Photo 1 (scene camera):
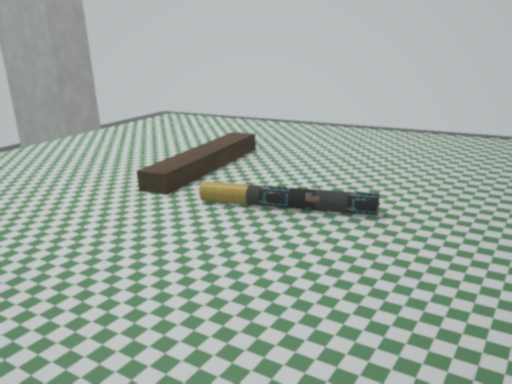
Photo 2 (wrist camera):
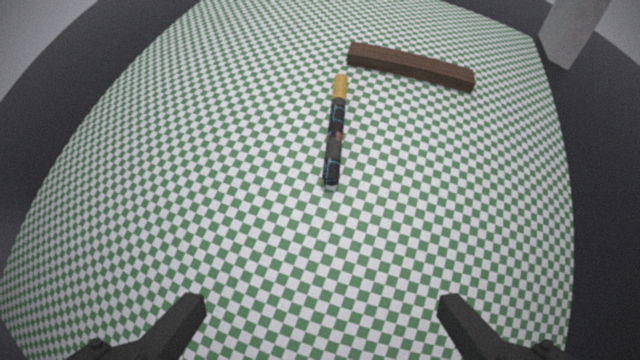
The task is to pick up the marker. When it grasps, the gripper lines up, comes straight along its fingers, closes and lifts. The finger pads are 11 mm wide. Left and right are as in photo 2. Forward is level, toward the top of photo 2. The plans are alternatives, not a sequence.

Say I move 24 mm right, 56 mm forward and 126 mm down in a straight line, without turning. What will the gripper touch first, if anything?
The table

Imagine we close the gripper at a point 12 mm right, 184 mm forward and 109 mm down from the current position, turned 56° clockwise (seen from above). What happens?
It slips out of the fingers as they lift.

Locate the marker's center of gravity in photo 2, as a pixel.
(336, 122)

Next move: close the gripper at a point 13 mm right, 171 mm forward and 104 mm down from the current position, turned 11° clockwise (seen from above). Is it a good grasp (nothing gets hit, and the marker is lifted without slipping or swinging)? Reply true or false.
false

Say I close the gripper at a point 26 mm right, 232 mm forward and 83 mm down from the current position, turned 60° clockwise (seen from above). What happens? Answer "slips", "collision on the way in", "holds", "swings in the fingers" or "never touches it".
never touches it

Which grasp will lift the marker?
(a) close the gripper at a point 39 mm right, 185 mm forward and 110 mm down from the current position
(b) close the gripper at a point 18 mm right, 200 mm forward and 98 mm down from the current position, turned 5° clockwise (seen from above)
(a)

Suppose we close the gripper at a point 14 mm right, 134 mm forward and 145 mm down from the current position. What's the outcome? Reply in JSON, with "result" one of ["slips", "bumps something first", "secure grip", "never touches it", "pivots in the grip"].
{"result": "bumps something first"}
